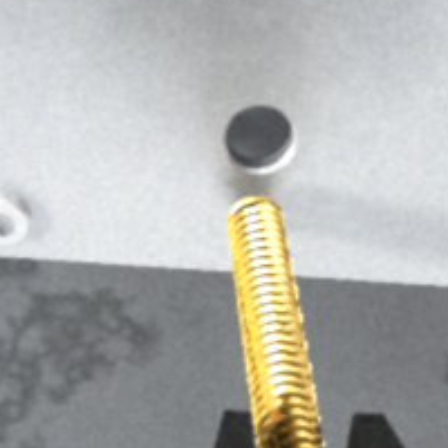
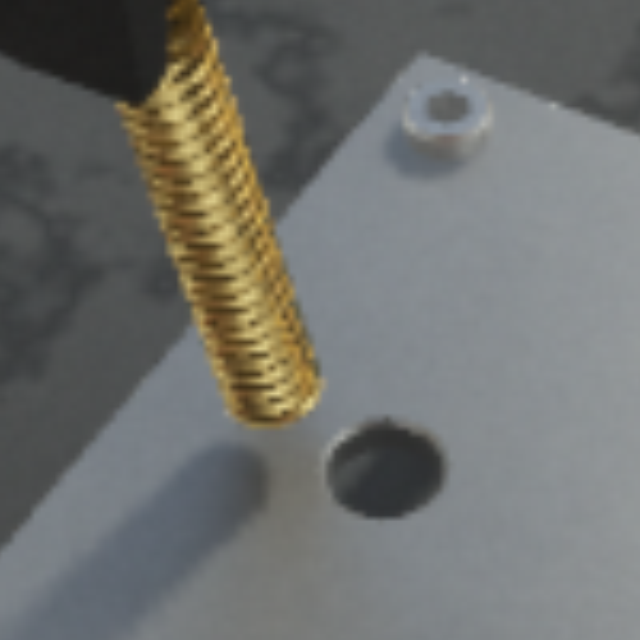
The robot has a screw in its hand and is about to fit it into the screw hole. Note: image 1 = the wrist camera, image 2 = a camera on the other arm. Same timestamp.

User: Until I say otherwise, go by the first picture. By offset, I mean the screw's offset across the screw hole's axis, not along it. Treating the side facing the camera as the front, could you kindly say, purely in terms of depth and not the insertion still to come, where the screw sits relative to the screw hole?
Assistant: Behind it
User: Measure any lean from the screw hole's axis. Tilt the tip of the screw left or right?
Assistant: Right
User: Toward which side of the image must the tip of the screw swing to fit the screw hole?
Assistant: Right
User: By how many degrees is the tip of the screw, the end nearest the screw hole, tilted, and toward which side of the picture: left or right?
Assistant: 2° to the left
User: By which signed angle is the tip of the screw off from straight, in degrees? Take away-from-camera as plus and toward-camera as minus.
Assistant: -8°
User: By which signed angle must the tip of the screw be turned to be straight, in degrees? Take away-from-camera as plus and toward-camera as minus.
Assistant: +8°
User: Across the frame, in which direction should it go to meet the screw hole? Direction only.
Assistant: right
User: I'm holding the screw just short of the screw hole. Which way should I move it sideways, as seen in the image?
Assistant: Right.
